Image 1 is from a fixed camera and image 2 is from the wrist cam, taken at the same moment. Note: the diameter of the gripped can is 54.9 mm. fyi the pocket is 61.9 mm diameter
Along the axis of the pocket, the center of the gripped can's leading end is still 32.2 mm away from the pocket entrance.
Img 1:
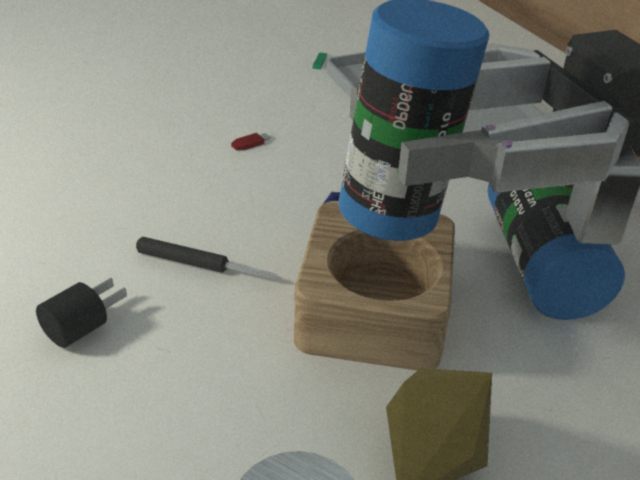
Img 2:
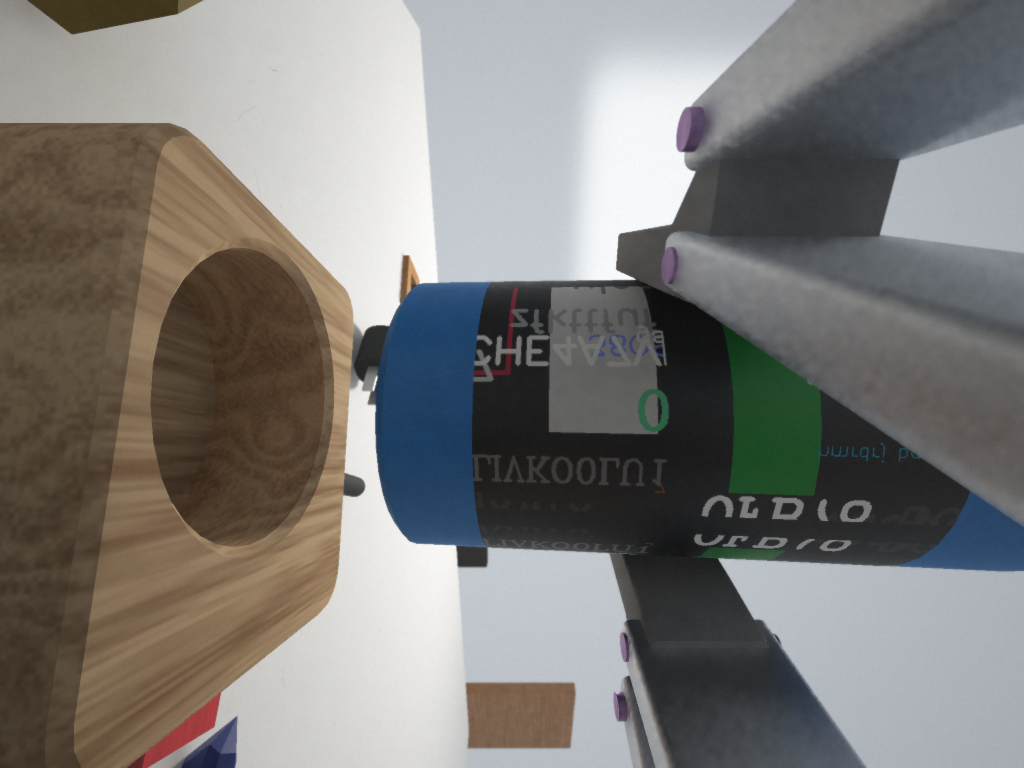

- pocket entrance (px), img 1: (384, 261)
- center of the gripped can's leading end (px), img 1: (387, 212)
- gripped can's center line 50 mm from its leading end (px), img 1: (406, 132)
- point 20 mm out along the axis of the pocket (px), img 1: (387, 233)
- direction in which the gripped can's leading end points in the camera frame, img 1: [-0.13, 0.79, 0.60]
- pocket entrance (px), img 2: (273, 395)
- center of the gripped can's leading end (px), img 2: (422, 410)
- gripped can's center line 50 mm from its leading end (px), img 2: (655, 414)
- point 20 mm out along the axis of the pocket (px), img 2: (365, 395)
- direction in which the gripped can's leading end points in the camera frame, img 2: [-0.99, -0.01, 0.10]
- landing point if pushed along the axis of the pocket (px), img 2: (275, 410)
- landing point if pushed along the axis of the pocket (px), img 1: (382, 258)

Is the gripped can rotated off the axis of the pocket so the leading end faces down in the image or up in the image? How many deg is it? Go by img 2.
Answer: up, 1°

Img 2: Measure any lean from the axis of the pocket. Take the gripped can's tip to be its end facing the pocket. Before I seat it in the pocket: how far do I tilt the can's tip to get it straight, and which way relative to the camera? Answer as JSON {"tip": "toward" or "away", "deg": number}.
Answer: {"tip": "toward", "deg": 6}

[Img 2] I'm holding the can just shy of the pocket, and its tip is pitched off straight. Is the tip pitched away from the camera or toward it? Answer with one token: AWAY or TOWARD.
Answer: AWAY

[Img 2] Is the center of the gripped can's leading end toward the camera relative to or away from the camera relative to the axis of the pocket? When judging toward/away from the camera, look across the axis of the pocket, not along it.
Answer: away
